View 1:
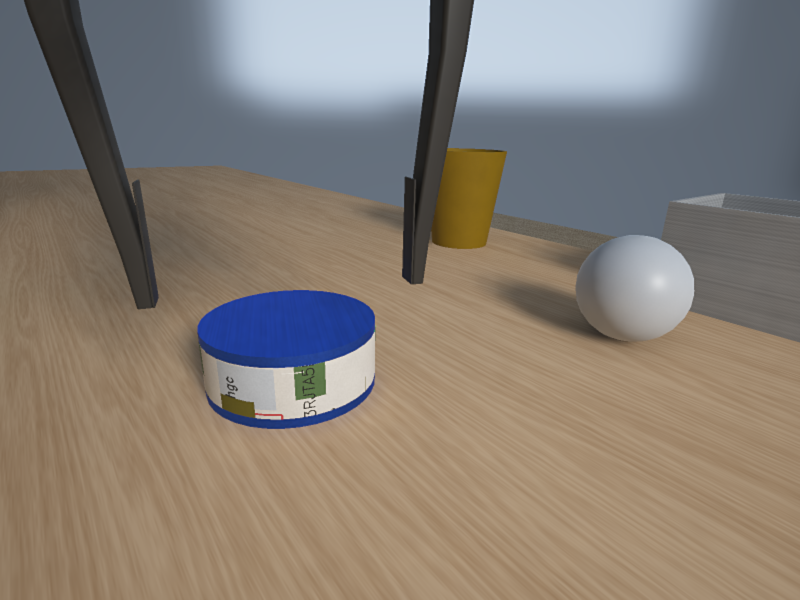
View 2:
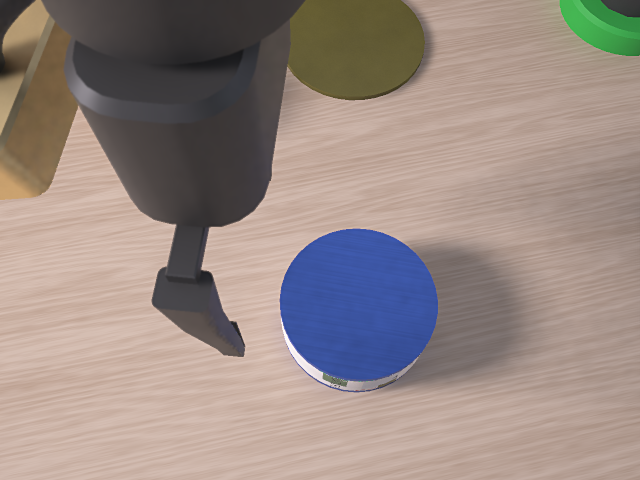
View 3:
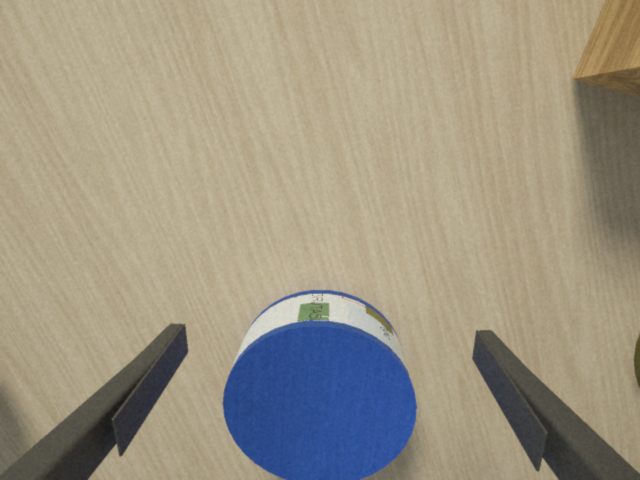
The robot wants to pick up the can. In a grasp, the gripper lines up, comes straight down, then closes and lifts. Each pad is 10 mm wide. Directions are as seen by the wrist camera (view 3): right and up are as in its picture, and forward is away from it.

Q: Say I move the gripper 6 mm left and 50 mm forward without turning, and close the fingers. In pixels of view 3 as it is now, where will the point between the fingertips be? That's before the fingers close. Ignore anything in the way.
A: (311, 309)

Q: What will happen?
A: A finger catches its edge, and pushes it aside.

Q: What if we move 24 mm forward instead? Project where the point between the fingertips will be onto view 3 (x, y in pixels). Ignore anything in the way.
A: (326, 323)

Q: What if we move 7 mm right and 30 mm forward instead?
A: (345, 320)

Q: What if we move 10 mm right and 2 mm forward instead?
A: (360, 339)

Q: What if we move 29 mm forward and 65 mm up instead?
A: (327, 150)
